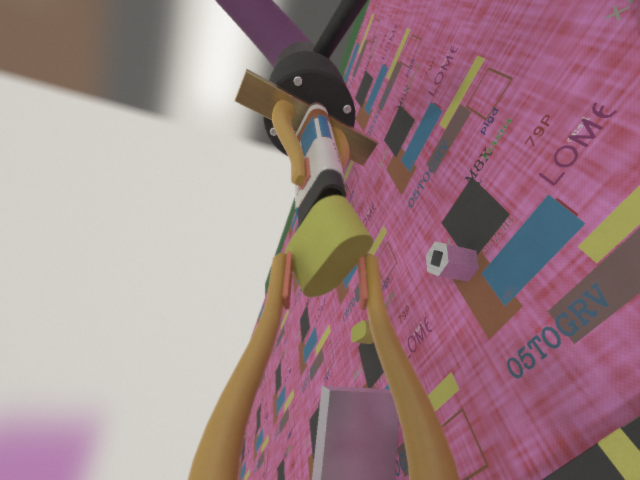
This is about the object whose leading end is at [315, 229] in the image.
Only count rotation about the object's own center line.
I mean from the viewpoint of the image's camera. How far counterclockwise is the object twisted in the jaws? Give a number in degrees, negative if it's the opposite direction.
-33
